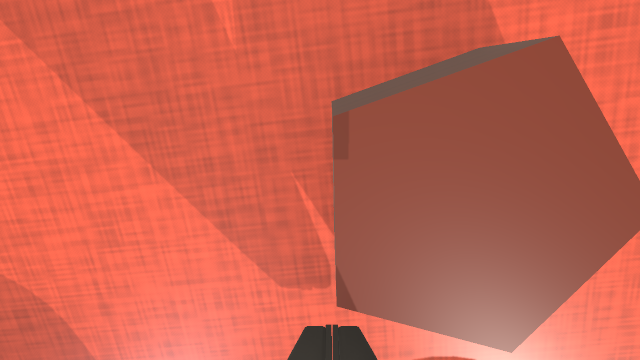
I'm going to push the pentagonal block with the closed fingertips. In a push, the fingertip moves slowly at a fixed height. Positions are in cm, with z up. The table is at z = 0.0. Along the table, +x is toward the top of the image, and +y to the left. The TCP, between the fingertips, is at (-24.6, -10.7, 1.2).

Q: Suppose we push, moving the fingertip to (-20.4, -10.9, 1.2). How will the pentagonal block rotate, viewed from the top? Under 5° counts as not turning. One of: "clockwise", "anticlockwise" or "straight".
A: clockwise
